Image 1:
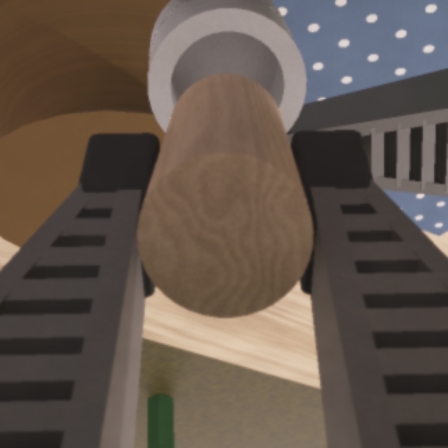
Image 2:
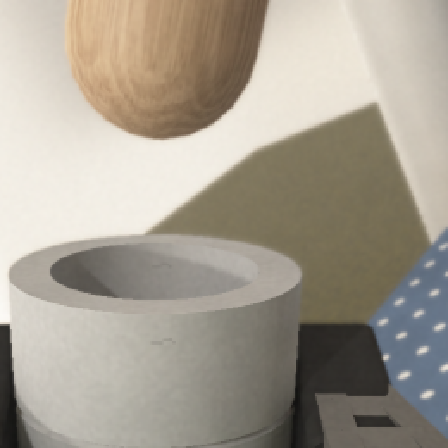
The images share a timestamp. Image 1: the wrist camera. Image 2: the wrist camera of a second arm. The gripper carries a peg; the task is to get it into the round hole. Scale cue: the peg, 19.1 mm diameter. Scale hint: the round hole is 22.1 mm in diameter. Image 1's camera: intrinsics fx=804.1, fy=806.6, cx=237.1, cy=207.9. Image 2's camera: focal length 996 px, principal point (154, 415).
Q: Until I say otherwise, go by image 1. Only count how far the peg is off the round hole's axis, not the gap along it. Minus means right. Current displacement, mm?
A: 1.3 mm

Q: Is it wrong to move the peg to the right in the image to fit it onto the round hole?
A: No

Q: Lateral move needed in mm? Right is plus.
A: 1.3 mm

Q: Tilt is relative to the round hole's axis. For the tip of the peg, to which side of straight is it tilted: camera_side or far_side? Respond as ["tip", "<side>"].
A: ["tip", "far_side"]

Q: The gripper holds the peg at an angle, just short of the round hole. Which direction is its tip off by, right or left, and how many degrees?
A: Right, 2 degrees

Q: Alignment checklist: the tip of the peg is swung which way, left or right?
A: right

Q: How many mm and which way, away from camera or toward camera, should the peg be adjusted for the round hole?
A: 0.8 mm toward the camera.
